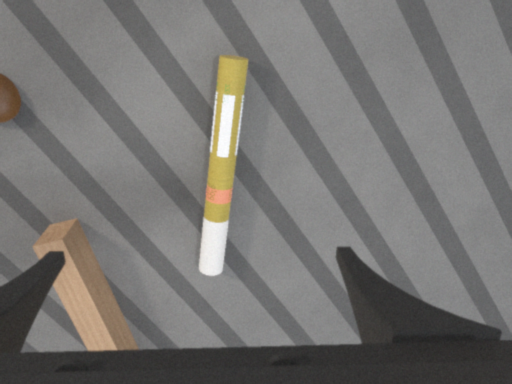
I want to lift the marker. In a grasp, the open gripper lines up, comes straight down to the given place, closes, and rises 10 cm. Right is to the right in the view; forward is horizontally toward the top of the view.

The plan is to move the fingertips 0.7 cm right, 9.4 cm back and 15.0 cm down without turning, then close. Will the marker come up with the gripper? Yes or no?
Yes
